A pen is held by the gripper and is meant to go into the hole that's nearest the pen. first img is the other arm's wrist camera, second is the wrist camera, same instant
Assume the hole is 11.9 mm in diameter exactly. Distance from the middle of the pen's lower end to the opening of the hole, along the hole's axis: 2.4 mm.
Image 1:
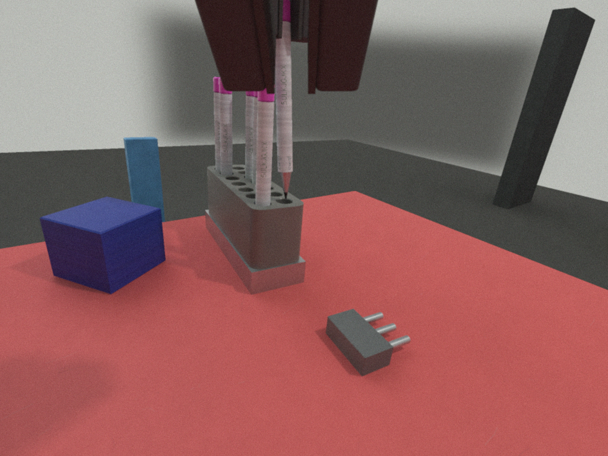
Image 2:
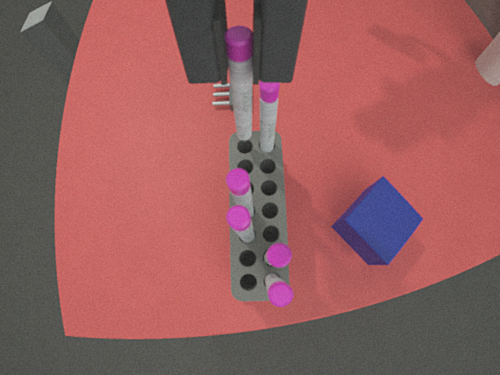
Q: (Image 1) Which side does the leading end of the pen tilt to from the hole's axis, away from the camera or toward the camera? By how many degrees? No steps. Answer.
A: 4 deg toward
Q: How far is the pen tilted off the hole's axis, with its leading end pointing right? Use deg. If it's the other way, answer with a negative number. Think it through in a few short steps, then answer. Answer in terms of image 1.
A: Leading end at [285, 198]
50 mm back along its center line: [284, 125]
If it were straight, that would be at [289, 126]
The difference has a component of 5.7 px left
At about 1.51 px/mm, that's 5.7 / 1.51 = 3.8 mm
Its top leans asin(3.8 / 50) = 4° that way, so its leading end points right
So: 4
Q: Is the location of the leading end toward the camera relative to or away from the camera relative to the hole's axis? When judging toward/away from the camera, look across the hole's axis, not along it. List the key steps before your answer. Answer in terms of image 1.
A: Image 1: leading end at [285, 198], hole at [284, 200]
Image 2: leading end at [244, 142], hole at [244, 146]
Let g be the gap along the axis, d the offset away from image 1's camera, and s the offset to the right in image 1
s ≈ 0.9 mm
In image 1 it looks 1.7 mm out along the axis: 0.95 g + 0.32 d = 1.7
In image 2 it looks 2.8 mm out along the axis: 0.41 g - 0.77 d + 0.5 s = 2.8
Solving: g = 2.4 mm, d = -1.8 mm
So: toward
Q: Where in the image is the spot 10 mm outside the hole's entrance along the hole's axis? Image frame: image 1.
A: [285, 187]
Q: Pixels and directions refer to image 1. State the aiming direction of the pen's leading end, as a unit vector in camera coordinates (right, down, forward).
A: [0.00, 0.95, 0.32]
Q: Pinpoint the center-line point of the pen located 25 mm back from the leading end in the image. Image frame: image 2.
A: [244, 130]
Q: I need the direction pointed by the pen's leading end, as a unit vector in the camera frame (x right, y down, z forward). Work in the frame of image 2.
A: [0.00, 0.17, 0.99]
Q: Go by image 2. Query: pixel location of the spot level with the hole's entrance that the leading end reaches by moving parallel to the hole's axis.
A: [244, 143]
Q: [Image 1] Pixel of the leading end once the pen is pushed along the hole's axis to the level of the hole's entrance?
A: [285, 201]
